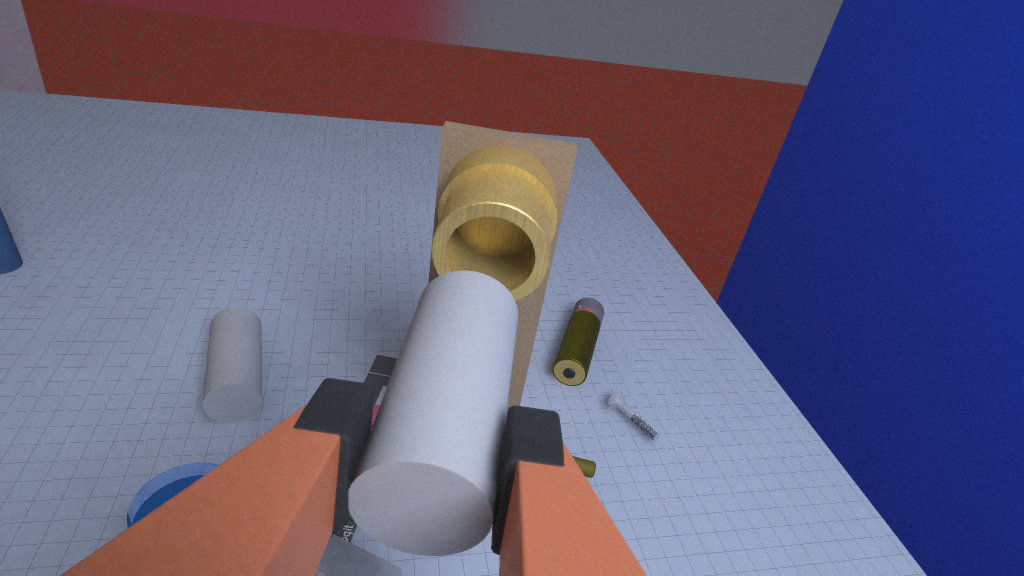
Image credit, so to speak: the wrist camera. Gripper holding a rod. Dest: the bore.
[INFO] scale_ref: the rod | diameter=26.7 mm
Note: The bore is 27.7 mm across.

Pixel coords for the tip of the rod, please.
[468, 313]

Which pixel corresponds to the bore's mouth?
[490, 256]

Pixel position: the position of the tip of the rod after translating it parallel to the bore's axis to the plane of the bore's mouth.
[480, 255]

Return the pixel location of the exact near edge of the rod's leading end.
[476, 271]

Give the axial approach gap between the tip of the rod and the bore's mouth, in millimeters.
30.3

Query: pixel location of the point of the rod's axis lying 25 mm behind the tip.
[453, 375]

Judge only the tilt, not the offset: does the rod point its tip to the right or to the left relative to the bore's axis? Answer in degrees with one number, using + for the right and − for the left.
1

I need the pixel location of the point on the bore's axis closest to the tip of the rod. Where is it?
[480, 314]

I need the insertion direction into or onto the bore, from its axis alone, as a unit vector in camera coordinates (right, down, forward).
[0.06, -0.55, 0.83]

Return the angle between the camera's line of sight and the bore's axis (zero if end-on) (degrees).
31

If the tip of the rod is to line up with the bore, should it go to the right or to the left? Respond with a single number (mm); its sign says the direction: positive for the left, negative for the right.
-3.1

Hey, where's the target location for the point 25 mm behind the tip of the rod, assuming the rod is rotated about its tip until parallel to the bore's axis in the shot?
[455, 376]

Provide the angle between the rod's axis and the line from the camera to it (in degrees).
37

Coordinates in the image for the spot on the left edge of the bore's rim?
[446, 248]
